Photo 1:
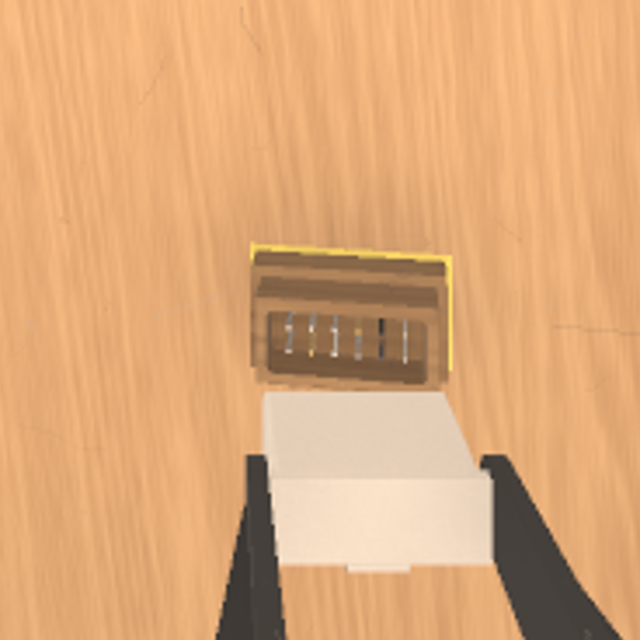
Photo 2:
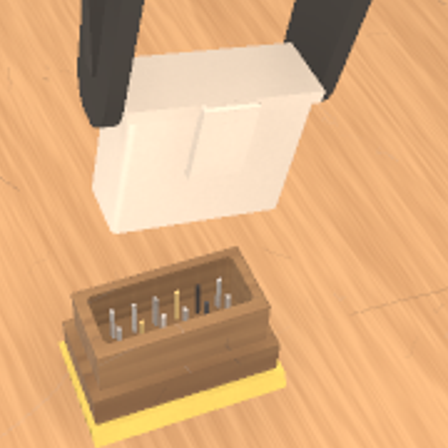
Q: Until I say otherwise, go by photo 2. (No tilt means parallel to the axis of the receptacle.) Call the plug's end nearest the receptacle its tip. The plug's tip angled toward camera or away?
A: toward
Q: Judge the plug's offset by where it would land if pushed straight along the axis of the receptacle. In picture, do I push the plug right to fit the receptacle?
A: No
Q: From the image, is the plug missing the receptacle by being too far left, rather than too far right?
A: No
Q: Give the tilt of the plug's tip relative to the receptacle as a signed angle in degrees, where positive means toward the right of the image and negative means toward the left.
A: -9°
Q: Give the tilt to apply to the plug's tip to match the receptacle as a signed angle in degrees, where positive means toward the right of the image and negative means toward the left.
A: +9°
